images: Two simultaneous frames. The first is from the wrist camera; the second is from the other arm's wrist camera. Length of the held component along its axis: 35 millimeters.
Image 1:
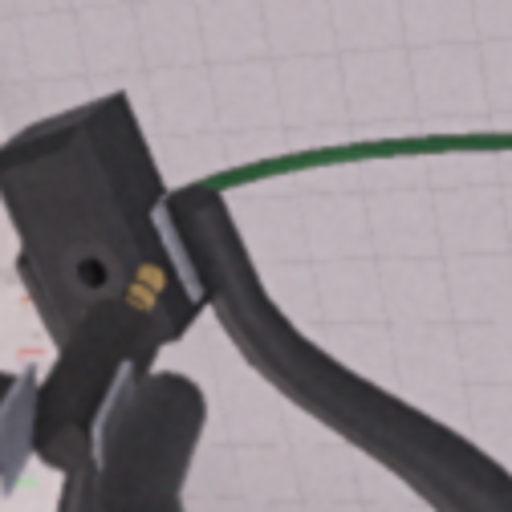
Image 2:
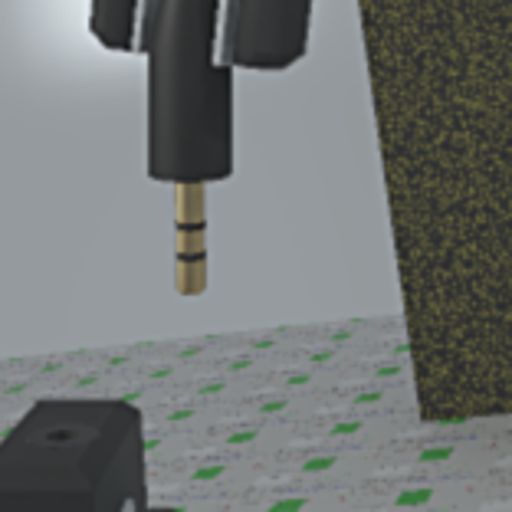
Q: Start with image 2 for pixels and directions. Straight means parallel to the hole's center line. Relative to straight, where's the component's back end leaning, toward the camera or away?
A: It's leaning toward the camera.
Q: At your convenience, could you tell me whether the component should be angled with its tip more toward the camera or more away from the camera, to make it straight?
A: Toward
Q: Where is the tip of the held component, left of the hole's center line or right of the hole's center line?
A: Right
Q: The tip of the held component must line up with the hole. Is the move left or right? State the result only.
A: Left
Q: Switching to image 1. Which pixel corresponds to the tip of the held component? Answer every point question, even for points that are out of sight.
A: [150, 276]
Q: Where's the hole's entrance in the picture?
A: [92, 272]
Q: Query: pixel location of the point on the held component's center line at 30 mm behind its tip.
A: [76, 416]
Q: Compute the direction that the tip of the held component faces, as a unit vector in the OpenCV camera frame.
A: [0.06, -0.42, 0.91]
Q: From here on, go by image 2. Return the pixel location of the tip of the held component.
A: [191, 292]
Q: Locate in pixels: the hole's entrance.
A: [62, 435]
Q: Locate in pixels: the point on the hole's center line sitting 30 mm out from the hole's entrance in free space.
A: [46, 182]
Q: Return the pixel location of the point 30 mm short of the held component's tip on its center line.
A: [190, 31]
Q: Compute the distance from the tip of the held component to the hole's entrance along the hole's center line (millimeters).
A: 16.6 mm
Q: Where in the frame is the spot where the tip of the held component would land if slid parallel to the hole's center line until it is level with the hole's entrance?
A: [197, 430]
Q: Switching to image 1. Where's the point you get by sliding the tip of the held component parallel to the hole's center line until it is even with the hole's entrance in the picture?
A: [195, 226]
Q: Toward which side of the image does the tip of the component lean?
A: Left
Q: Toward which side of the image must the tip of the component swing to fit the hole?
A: Right
